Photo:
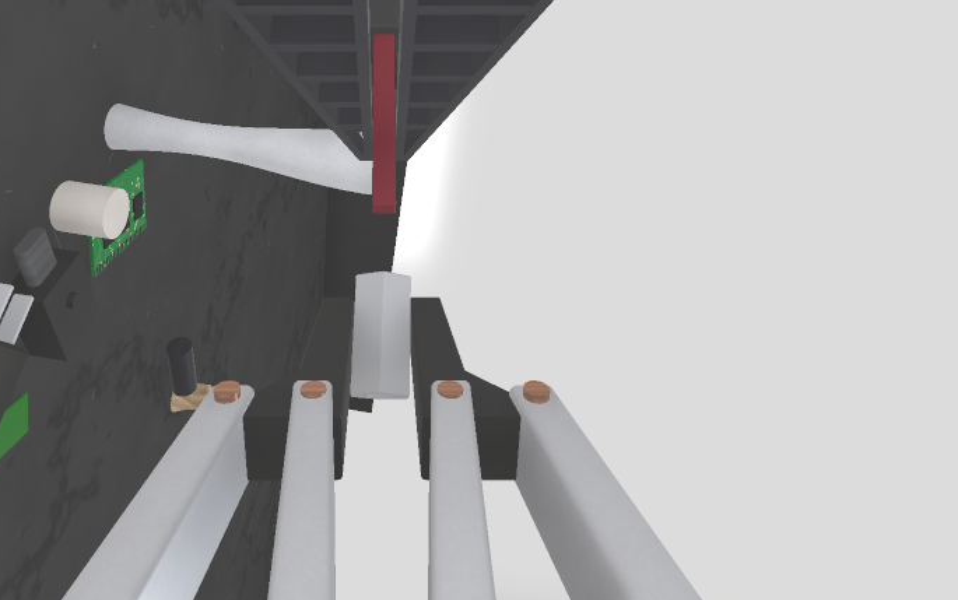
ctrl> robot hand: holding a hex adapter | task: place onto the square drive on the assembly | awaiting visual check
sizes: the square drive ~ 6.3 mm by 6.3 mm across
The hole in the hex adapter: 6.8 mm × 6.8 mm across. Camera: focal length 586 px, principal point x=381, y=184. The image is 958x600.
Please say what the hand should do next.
It's lined up and straight, so slide it straight on.

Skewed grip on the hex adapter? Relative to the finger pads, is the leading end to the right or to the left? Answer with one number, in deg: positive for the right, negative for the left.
2
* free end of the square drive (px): x=384, y=209
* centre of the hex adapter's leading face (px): x=383, y=279
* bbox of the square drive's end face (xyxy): [373, 204, 394, 213]
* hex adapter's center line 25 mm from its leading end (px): x=380, y=383
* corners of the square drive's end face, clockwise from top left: x=373, y=204, x=394, y=204, x=394, y=213, x=373, y=213
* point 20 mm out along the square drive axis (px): x=384, y=281
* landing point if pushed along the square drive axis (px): x=383, y=209
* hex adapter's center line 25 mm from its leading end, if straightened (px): x=383, y=383
